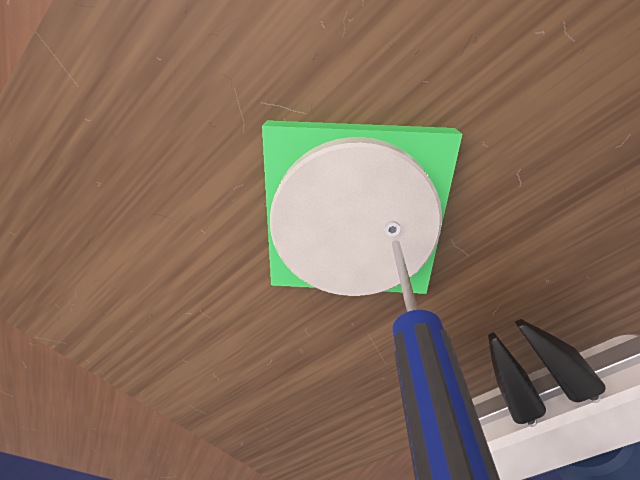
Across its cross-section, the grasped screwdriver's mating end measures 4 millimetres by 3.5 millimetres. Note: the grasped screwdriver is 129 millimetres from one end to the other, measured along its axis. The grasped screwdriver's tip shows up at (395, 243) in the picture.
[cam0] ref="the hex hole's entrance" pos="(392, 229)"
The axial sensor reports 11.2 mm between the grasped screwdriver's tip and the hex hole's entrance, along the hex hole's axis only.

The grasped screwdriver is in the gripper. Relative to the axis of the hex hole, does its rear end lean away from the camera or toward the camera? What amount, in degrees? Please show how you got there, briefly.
Tip at (395, 243)
50 mm back along its center line: (414, 317)
If it were straight, that would be at (414, 315)
The difference has a component of 2.3 px away from the camera
At about 2.16 px/mm, that's 2.3 / 2.16 = 1.1 mm
Its rear end leans asin(1.1 / 50) = 1° that way, so its tip points toward the camera
Answer: Away, 1 degree
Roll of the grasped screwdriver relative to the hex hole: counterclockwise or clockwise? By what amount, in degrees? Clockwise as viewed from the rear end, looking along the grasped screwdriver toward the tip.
Hard to tell from this view: somewhere between 9 degrees clockwise and 24 degrees counterclockwise. I'd look again from closer, or from another side.
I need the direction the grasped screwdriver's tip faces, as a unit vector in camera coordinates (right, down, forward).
[0.05, -0.52, 0.85]
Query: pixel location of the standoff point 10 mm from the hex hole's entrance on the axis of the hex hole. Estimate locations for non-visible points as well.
(395, 239)
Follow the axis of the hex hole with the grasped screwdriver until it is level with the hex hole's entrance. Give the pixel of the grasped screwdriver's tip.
(392, 232)
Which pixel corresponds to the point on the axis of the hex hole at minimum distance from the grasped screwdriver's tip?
(395, 240)
